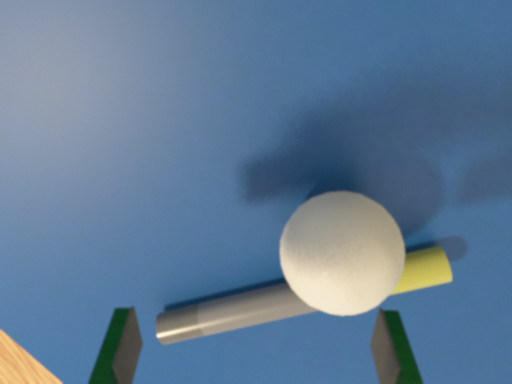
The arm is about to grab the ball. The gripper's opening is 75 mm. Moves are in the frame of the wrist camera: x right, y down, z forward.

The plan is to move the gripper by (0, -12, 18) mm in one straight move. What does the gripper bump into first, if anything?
The ball

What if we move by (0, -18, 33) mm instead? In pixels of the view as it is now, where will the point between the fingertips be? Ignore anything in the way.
(256, 254)
